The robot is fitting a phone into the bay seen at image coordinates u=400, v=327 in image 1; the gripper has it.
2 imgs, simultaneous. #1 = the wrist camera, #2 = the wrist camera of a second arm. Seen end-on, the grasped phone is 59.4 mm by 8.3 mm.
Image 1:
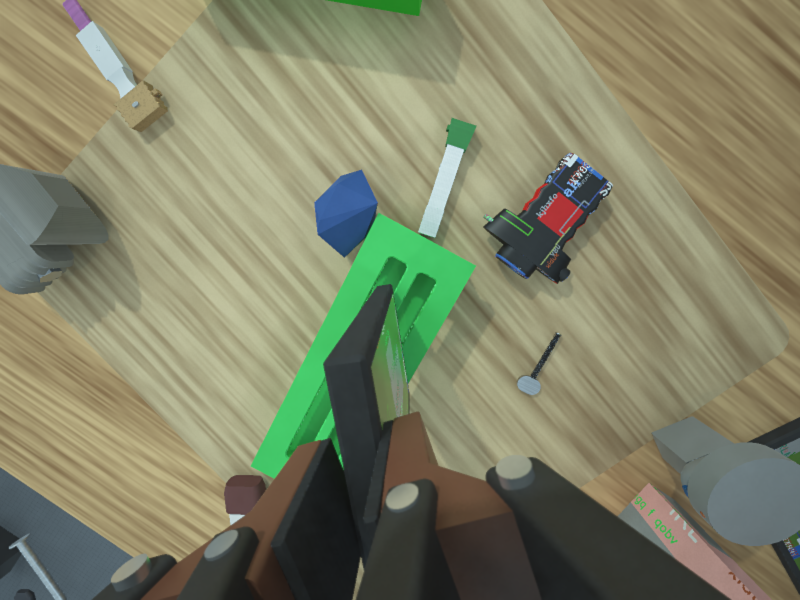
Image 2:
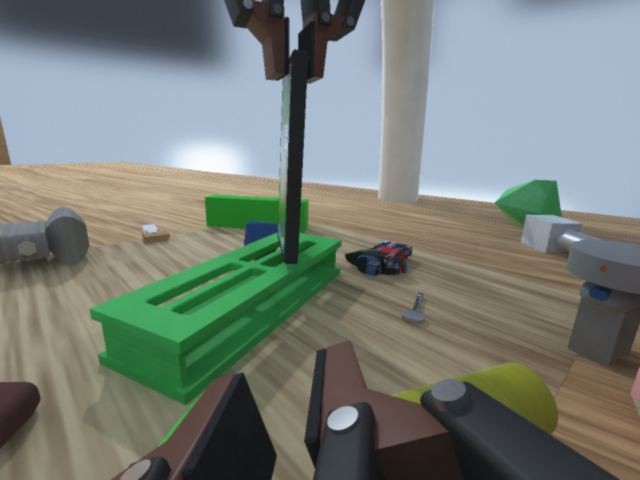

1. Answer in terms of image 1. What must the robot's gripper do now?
Tilt the phone's tail end 2° left, pivoting on its leading end. Turn it 37° clockwise, as seen from its tail end. Move the phone 1.8 mm right and 6.7 mm closer to the camera. Then push it straight in.
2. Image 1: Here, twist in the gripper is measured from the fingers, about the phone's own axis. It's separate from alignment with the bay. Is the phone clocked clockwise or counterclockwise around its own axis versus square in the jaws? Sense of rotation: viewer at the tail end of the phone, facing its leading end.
Clockwise
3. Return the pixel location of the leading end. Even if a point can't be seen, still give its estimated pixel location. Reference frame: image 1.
[393, 340]
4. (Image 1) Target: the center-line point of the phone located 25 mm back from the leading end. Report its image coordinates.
[390, 355]
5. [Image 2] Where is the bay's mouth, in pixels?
[291, 252]
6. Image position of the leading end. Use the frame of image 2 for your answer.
[286, 249]
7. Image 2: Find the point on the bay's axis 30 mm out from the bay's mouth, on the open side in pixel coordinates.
[292, 210]
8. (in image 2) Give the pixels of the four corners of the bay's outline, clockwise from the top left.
[259, 264], [305, 240], [318, 242], [273, 267]
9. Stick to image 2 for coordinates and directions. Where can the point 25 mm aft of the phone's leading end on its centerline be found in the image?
[287, 213]
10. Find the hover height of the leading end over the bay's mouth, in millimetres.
3.8
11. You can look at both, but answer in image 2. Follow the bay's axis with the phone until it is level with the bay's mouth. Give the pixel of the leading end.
[286, 254]
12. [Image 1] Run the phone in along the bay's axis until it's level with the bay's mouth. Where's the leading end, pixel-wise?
[393, 338]
